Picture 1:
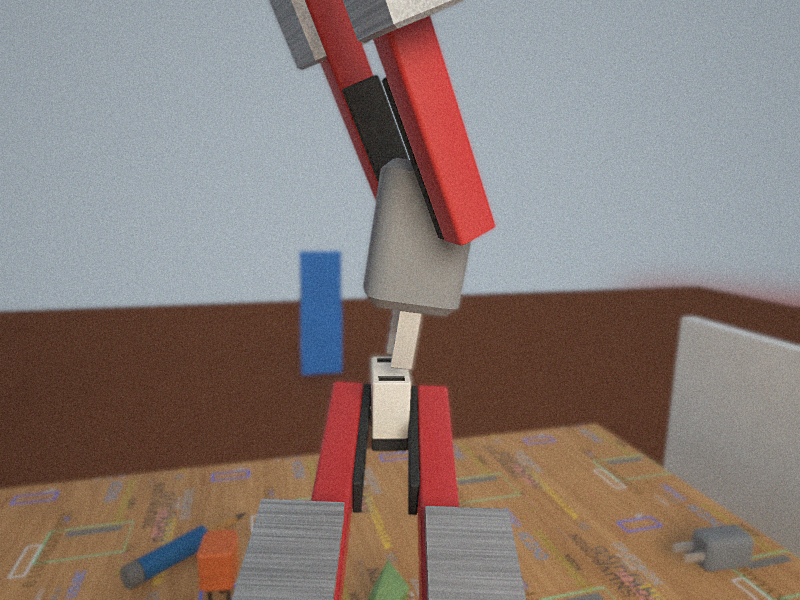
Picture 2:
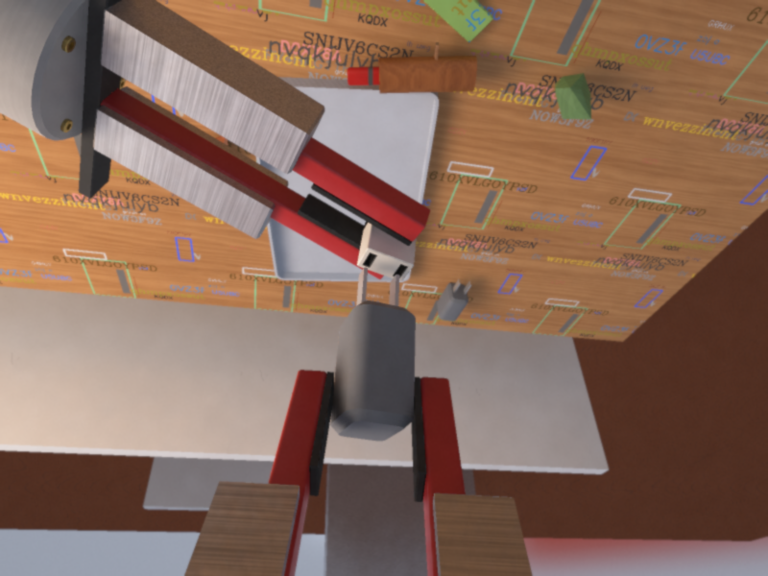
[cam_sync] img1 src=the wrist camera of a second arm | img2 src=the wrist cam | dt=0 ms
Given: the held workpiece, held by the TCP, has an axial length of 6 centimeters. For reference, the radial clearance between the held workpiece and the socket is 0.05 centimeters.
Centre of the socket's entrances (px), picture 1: [390, 369]
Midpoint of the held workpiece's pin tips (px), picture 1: [398, 361]
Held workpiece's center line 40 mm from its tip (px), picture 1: [420, 233]
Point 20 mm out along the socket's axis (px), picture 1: [392, 308]
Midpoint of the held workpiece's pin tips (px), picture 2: [379, 274]
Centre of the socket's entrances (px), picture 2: [385, 265]
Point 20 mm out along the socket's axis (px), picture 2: [379, 307]
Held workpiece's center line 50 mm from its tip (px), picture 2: [371, 402]
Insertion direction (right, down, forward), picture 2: [0.11, -0.77, 0.62]
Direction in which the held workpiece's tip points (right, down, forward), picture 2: [0.05, -0.88, 0.48]
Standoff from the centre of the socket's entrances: 3.1 mm
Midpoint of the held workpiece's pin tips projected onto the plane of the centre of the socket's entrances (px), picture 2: [380, 268]
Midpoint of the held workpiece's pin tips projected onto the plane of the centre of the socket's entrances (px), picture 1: [397, 370]
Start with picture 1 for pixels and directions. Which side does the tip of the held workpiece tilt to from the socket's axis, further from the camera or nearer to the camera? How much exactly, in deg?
Nearer, 8°
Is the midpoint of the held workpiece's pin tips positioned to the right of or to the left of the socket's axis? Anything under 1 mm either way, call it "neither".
Right
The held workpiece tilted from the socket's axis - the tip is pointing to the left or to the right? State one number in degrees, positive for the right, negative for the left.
-7
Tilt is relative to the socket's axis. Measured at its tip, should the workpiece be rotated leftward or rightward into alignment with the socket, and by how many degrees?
Rightward, 7°
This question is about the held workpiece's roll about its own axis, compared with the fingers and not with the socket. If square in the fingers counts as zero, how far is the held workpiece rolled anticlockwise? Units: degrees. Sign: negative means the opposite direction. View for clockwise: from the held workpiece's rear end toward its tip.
-18
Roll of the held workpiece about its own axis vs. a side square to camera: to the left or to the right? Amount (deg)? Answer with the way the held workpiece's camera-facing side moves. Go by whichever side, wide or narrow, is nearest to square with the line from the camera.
Right, 10°
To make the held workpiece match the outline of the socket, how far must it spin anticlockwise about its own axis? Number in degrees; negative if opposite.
-2
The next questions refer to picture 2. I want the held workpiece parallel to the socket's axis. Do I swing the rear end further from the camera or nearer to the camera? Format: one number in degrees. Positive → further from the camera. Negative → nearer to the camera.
-10
